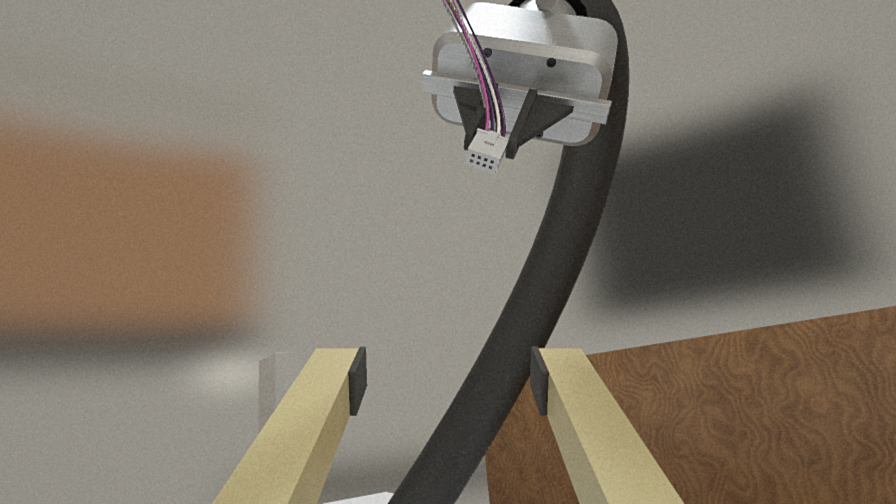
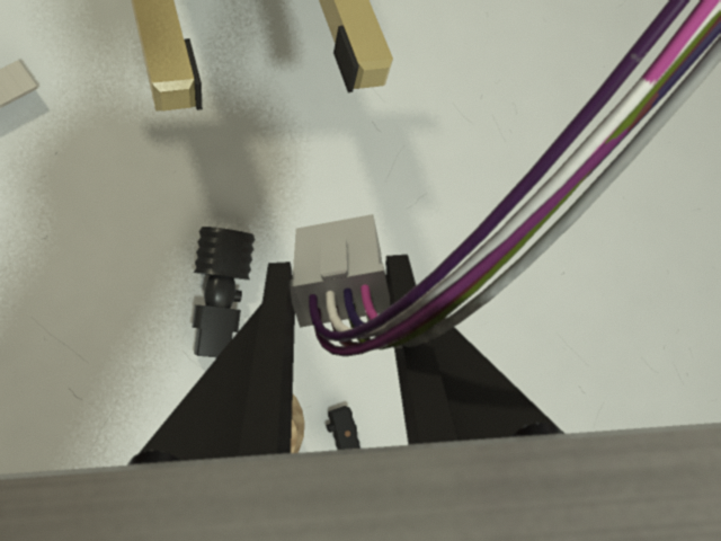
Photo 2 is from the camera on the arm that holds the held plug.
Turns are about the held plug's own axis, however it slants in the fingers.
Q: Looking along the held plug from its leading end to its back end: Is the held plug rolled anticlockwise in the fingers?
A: No

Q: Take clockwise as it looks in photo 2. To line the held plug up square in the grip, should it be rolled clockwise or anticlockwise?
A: Clockwise

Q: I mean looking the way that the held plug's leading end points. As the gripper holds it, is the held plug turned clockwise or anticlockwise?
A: Anticlockwise

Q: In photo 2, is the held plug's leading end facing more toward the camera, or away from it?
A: Away
